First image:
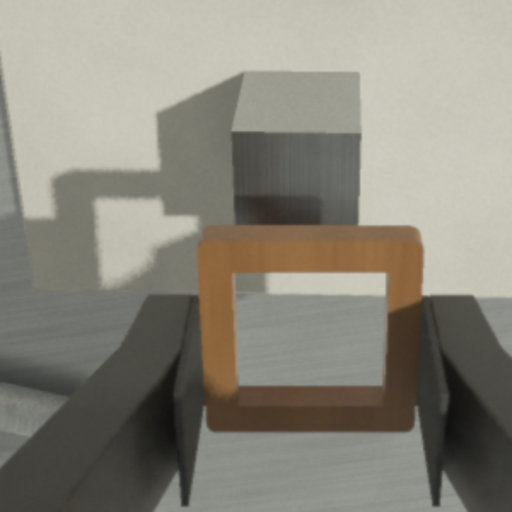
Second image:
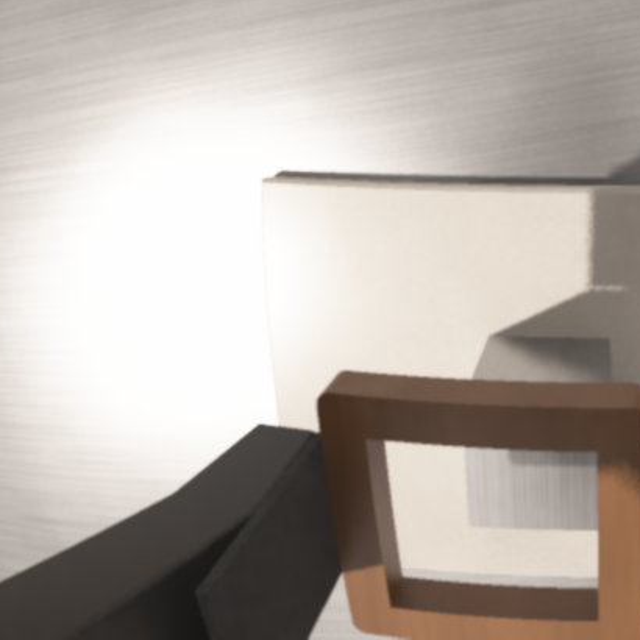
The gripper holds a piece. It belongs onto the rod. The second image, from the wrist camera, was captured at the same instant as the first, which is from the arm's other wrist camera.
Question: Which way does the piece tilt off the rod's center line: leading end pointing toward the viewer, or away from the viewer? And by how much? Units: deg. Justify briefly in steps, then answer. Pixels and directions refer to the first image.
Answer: Leading end at [310, 322]
10 mm back along its center line: [310, 353]
If it were straight, that would be at [308, 356]
The difference has a component of 3.1 px toward the viewer
At about 5.44 px/mm, that's 3.1 / 5.44 = 0.6 mm
Its rear end leans asin(0.6 / 10) = 3° that way, so its leading end points away from the viewer
Final answer: Away, 3 deg

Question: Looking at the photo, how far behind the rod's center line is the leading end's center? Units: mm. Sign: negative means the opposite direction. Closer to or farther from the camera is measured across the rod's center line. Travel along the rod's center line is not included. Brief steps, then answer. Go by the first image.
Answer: The first image: leading end at [310, 322], rod at [296, 192]
The second image: leading end at [493, 508], rod at [539, 469]
Let g be the gap along the axis, d the offset away from the first image's camera, and s the offset to the right in the first image
s ≈ 3.9 mm
In the first image it looks 20.6 mm out along the axis: 0.42 g + 0.91 d - 0.02 s = 20.6
In the second image it looks 5.4 mm out along the axis: 0.48 g - 0.88 d + 0.06 s = 5.4
Solving: g = 28.4 mm, d = 9.6 mm
Final answer: 9.6
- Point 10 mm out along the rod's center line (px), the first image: [294, 216]
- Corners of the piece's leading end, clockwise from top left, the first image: [199, 224], [421, 224], [411, 412], [209, 412]
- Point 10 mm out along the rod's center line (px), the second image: [534, 501]
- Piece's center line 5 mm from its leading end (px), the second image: [487, 532]
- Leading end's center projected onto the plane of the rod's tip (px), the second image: [515, 411]
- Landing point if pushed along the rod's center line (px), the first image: [314, 242]
